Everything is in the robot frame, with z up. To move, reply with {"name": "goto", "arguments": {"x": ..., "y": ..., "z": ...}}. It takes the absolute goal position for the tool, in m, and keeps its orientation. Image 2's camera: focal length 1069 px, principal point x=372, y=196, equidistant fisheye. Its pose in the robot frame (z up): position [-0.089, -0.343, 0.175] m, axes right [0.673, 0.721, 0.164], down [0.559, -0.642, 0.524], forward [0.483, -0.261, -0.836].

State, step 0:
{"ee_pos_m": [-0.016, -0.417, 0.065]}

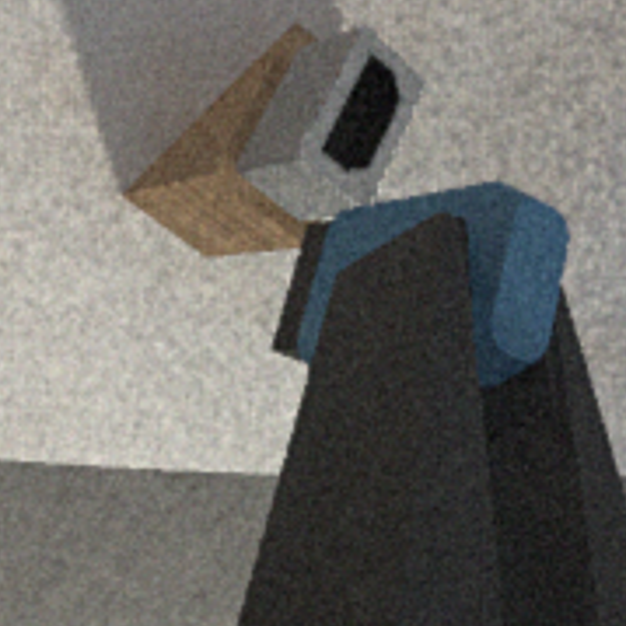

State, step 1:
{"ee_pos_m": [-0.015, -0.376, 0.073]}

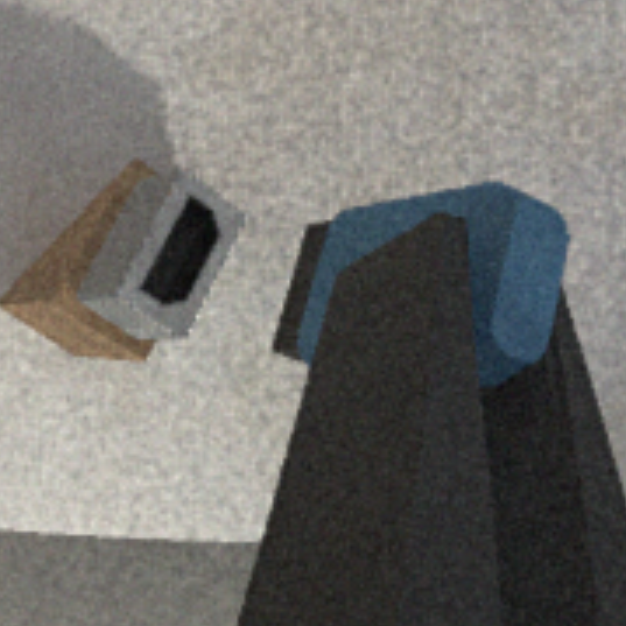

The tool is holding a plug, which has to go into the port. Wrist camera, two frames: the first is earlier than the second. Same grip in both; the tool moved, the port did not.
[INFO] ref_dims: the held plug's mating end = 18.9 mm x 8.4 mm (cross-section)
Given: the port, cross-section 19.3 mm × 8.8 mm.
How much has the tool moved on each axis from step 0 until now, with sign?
[0.001, 0.041, 0.008]

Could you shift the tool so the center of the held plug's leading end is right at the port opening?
{"name": "goto", "arguments": {"x": -0.019, "y": -0.398, "z": 0.042}}

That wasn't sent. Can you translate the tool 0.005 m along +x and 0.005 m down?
{"name": "goto", "arguments": {"x": -0.010, "y": -0.376, "z": 0.068}}
